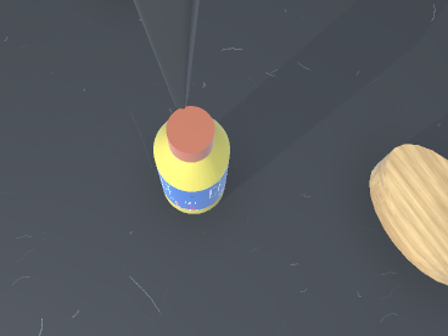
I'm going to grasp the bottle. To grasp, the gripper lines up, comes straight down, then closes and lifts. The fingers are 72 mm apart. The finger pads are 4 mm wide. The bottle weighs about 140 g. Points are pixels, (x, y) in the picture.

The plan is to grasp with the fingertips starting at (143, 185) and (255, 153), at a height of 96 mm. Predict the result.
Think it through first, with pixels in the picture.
Way in: clear.
The fingers overlap it by 6 mm from their tips.
They meet a corner or a slope.
That's too steep for friction to hold.
Answer: It slips out as the fingers close.
